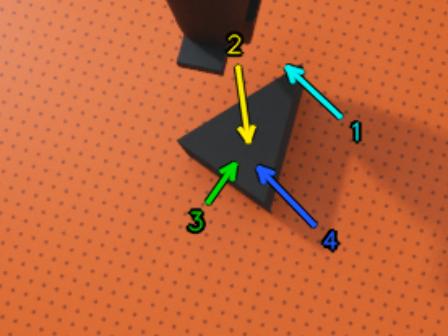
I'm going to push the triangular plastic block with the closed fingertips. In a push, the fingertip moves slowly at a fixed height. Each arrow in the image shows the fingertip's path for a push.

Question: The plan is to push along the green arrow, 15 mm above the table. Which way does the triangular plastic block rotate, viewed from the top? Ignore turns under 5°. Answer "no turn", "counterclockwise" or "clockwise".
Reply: no turn

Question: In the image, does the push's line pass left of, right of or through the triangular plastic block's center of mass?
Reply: Through it

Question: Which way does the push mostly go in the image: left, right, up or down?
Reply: up

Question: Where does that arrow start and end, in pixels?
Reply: From [208, 202] to [234, 164]
